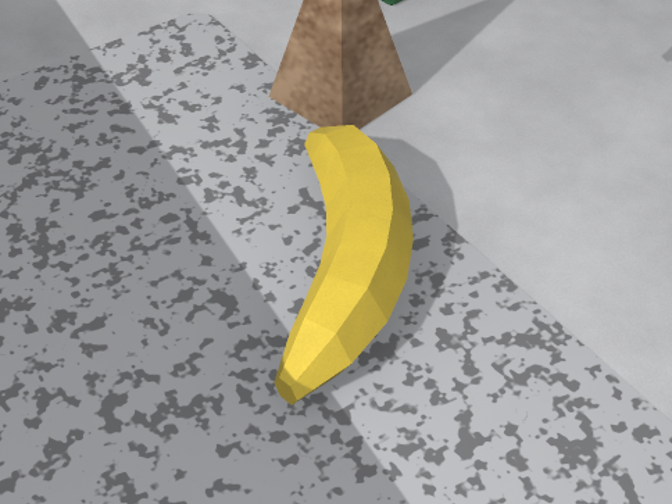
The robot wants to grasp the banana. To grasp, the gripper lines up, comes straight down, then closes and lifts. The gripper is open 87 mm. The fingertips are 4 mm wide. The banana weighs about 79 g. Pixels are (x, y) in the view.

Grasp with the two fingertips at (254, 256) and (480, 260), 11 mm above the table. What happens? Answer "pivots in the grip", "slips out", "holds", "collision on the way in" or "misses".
holds
